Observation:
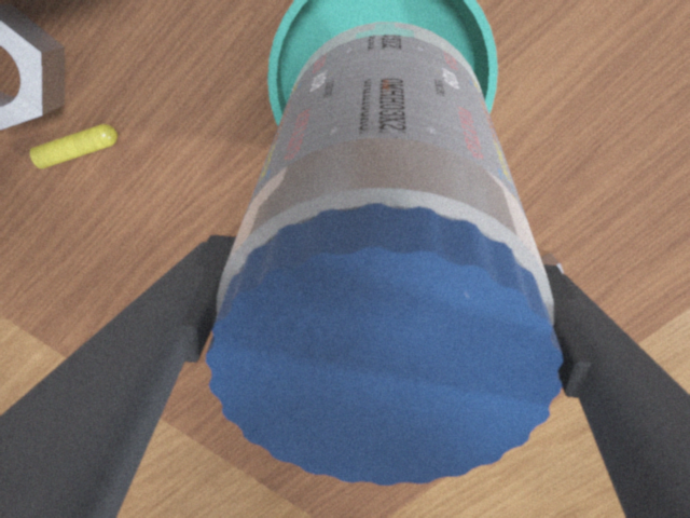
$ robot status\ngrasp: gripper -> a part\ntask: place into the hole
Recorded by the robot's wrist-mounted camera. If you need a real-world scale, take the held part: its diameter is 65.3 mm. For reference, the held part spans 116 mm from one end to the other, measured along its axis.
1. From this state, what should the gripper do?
Tilt the part's tail end 6° to the right and 11° toward the top of the picture, pivoting on its leading end. Shift the part 10 mm toward the top of the picture. Then guide it straight in.
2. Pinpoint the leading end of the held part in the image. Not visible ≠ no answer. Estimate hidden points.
(384, 120)
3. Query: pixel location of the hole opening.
(383, 84)
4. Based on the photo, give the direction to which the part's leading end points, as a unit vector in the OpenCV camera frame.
[0.06, -0.61, 0.79]
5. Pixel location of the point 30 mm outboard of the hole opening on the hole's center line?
(392, 101)
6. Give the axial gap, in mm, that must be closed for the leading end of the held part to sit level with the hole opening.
Hard to tell from nearly end-on: about 0 to 16 mm. A side view would help.
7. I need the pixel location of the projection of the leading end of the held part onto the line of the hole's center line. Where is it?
(386, 90)
